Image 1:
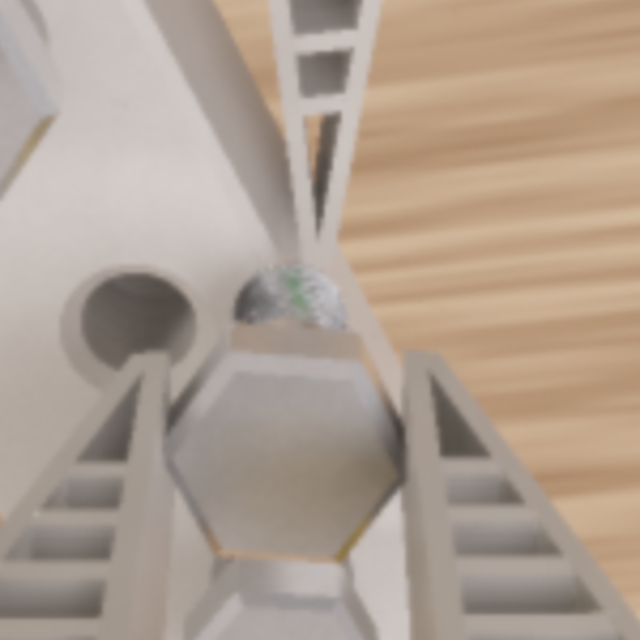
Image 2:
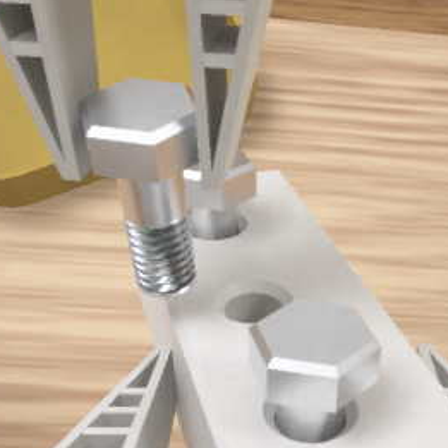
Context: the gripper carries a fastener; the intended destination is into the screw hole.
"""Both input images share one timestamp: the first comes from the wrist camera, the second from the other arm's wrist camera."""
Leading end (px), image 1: (289, 315)
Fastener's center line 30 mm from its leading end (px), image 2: (145, 139)

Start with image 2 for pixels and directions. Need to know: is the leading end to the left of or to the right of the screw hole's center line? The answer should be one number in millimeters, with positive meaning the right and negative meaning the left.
-17.1

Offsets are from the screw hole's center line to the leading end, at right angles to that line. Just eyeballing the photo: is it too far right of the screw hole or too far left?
It's too far left.
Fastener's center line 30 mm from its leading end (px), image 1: (286, 436)
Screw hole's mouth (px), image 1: (137, 333)
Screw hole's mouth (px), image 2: (253, 301)
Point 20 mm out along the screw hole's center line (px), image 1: (122, 435)
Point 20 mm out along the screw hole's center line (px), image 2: (252, 212)

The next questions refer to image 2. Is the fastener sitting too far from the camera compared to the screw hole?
No

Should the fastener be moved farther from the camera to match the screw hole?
Yes

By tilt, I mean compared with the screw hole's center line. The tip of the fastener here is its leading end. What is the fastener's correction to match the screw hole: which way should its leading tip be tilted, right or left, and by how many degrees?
Left, 2 degrees
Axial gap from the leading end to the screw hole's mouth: 7.4 mm
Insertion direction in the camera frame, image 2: [-0.03, 0.78, 0.62]
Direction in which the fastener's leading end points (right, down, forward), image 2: [-0.02, 0.68, 0.73]
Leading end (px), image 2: (166, 279)

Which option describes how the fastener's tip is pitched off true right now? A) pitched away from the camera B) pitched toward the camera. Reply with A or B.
A

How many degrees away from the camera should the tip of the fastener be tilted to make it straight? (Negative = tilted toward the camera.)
-8°
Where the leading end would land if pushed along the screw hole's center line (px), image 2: (169, 310)
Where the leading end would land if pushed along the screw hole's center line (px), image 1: (289, 281)

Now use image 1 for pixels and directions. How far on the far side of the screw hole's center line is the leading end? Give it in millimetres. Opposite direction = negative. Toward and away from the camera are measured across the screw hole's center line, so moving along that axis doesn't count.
-7.7

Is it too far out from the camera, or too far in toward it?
Too far in toward the camera, 7.7 mm.
